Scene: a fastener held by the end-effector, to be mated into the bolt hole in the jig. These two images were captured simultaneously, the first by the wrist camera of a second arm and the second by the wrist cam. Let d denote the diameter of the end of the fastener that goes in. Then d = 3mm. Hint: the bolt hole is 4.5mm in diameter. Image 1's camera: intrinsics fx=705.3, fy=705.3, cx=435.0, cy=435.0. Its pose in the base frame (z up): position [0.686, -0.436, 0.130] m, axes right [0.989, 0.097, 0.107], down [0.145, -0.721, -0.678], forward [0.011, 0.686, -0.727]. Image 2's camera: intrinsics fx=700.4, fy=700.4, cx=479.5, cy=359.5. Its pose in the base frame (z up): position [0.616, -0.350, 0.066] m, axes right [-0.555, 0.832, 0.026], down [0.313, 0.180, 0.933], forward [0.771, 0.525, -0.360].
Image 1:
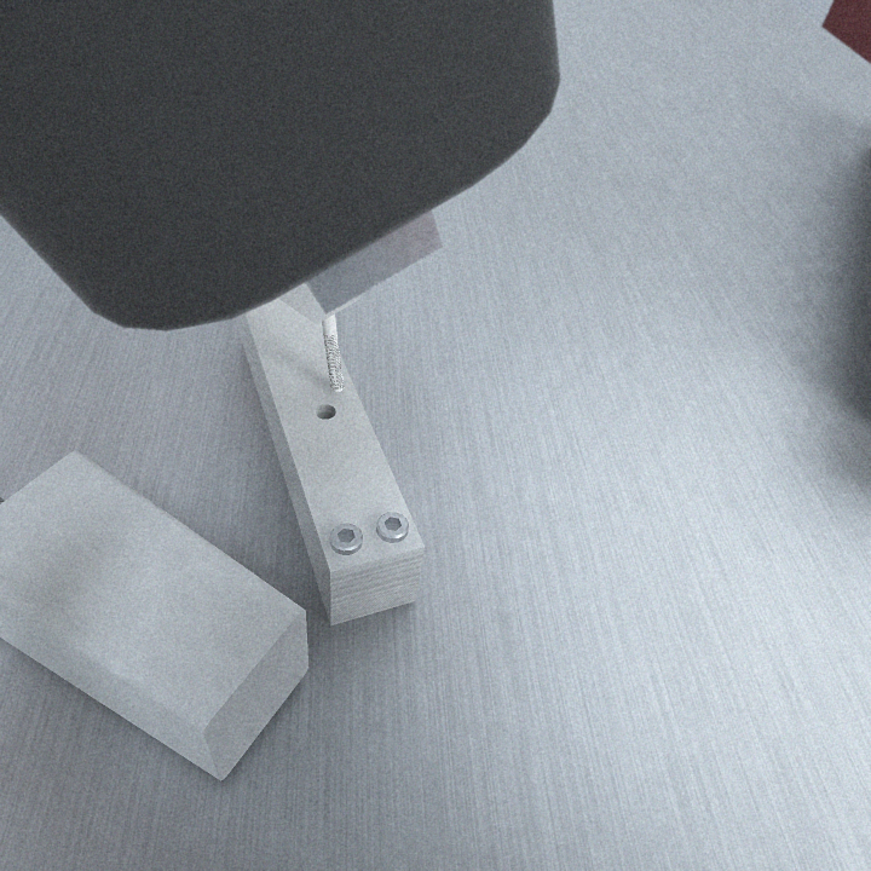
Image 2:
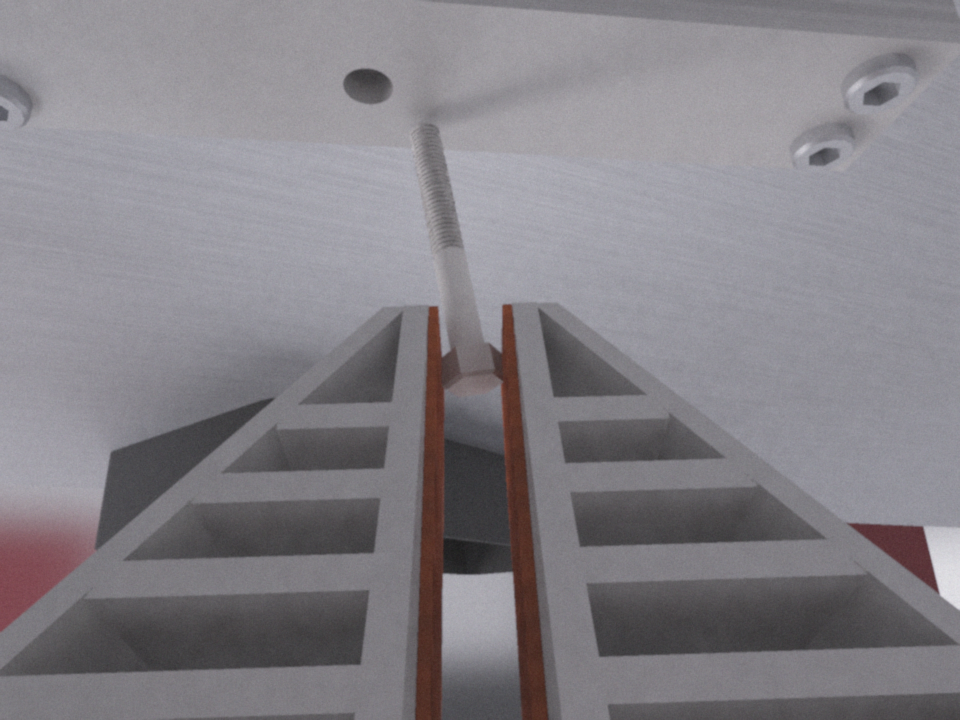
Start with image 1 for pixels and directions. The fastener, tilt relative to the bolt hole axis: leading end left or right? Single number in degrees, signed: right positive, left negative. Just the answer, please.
6
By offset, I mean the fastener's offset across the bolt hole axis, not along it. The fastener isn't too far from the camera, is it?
Yes, it is.
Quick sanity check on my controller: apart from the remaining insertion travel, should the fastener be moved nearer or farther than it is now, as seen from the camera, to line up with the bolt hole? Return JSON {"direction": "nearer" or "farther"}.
{"direction": "nearer"}
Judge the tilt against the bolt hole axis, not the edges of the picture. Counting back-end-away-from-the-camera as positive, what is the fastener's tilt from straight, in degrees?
7 degrees
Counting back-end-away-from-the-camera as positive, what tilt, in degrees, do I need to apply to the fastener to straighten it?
-7 degrees
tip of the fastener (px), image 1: (337, 388)
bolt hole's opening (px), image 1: (325, 411)
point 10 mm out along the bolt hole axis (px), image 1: (325, 377)
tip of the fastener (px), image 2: (424, 132)
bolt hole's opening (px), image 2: (368, 86)
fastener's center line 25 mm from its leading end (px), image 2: (471, 364)
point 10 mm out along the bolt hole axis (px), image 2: (364, 179)
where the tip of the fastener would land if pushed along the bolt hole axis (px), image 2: (424, 121)
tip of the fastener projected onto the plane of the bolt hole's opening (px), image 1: (337, 392)
